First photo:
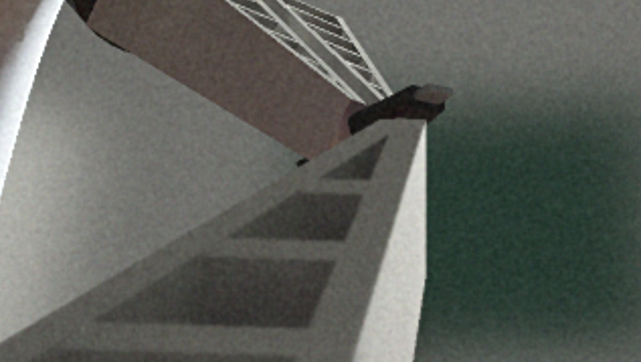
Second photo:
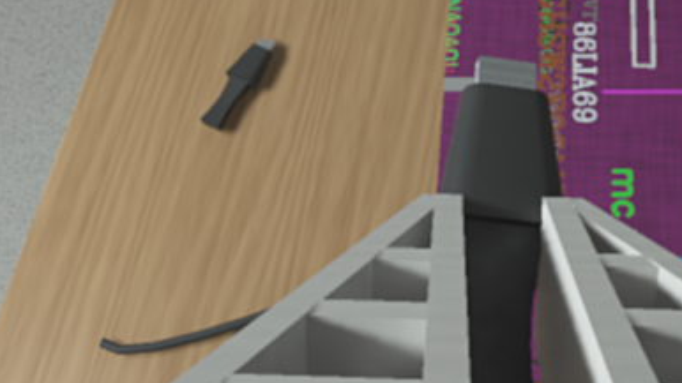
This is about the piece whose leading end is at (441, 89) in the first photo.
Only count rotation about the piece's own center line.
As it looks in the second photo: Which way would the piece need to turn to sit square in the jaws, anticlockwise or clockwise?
Anticlockwise
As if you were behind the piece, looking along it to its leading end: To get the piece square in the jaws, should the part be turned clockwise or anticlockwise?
Anticlockwise
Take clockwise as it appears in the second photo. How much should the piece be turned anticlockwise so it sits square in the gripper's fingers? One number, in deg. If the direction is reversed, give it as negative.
9.3
